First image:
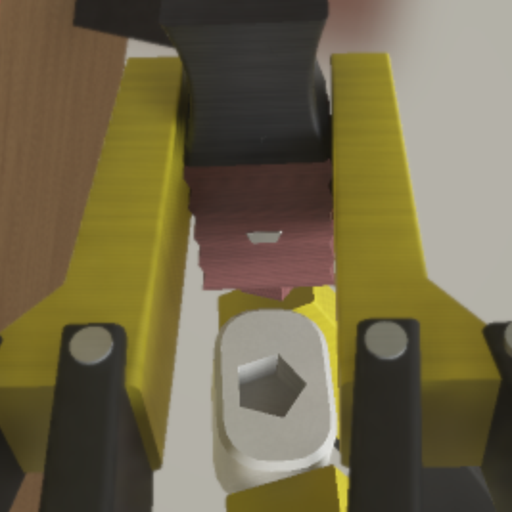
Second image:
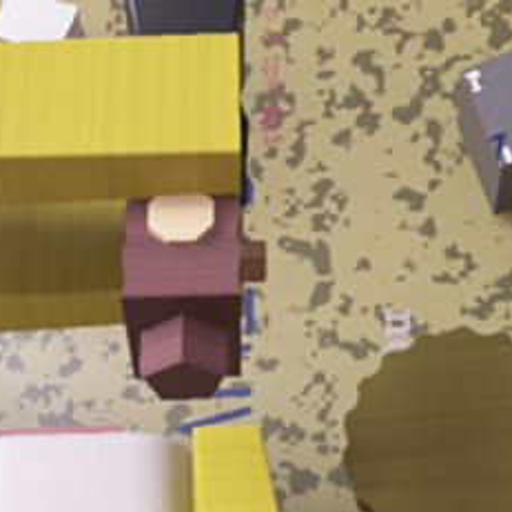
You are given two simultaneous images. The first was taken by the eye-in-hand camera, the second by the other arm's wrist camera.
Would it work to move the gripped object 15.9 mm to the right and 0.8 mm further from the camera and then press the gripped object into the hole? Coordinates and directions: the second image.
Not yet. That move goes the wrong way. Tilt the gripped object's tail end 3° to the left and 7° nearer to the camera, pivoting on its tip. Roll it 4° anticlockwise, as seen from its tail end. Shift the gripped object 15.9 mm to the left and 0.8 mm further from the camera. Then guide it straight in.
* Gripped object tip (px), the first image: (270, 274)
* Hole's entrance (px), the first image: (269, 385)
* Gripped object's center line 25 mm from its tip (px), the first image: (262, 177)
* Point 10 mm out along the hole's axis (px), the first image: (274, 355)
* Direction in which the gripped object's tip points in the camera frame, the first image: [0.02, 0.70, 0.71]
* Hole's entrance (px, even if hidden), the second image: (71, 458)
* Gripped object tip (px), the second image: (184, 383)
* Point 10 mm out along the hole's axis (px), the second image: (70, 390)
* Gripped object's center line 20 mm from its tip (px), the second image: (185, 262)
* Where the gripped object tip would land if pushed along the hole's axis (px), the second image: (186, 454)
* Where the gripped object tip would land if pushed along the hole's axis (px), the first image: (266, 307)
